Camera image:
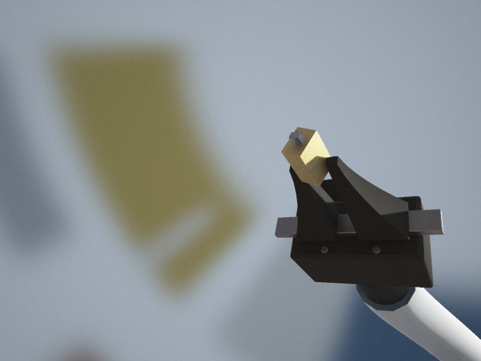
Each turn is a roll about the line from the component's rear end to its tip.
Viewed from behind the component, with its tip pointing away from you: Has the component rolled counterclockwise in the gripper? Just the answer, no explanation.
yes
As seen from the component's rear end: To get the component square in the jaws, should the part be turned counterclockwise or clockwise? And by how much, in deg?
clockwise, 24°
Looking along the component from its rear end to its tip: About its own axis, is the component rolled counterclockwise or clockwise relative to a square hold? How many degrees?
counterclockwise, 24°
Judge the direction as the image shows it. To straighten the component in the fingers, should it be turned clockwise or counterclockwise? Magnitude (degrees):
counterclockwise, 24°
